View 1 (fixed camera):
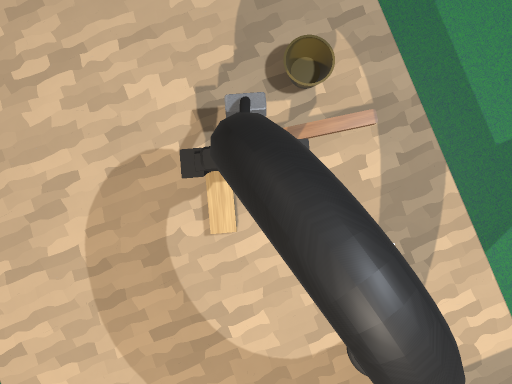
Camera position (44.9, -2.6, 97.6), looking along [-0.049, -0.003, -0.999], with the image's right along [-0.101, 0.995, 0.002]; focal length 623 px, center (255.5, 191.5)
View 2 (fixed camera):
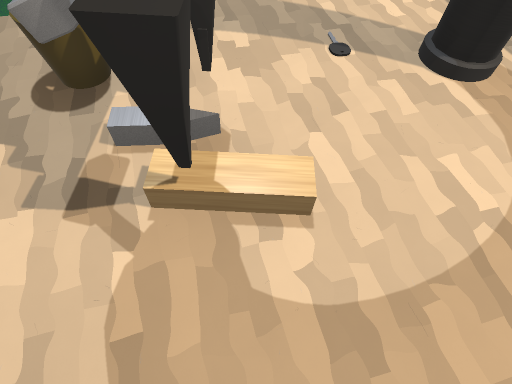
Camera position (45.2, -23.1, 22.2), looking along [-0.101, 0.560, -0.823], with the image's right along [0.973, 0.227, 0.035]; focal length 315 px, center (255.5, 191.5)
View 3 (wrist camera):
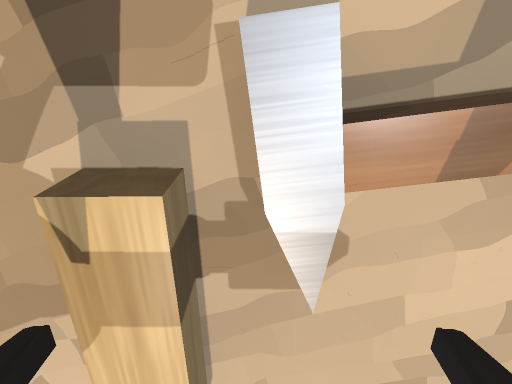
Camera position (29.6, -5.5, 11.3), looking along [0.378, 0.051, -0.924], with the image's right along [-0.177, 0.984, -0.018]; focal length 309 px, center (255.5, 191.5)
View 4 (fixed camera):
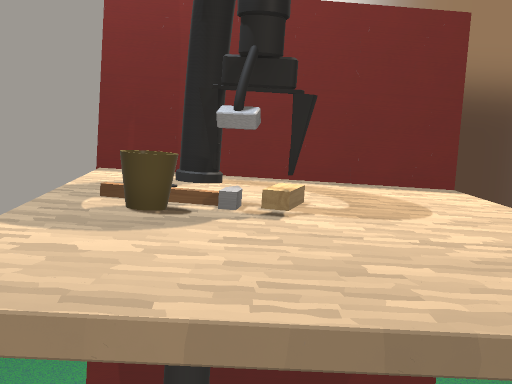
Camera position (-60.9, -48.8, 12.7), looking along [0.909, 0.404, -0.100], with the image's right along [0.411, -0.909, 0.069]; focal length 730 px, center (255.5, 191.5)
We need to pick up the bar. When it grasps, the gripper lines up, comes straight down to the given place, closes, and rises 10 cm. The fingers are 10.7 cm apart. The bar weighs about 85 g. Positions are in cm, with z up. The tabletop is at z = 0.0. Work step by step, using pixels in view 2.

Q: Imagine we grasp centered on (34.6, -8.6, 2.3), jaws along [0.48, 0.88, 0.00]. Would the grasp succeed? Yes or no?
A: Open fingertips: (102, 202) and (208, 128)
Their height above the table: 2.3 cm
Way in: clear.
The fingers overlap it by 0.5 cm from their tips.
They meet a corner or a slope.
That's too steep for friction to hold.
Answer: No
